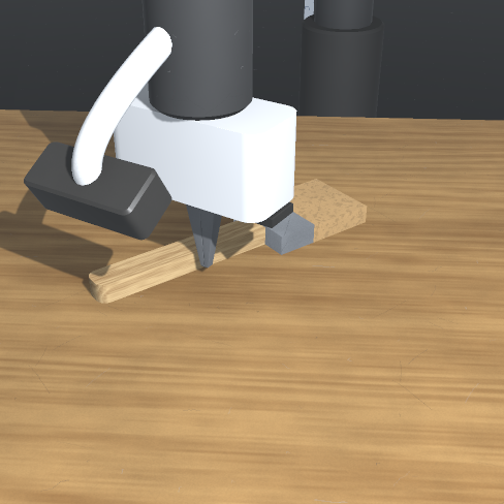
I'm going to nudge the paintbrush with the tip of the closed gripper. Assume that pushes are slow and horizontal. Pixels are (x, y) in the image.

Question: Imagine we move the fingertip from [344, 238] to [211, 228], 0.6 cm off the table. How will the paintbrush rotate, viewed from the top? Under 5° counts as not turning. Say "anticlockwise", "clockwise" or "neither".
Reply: neither
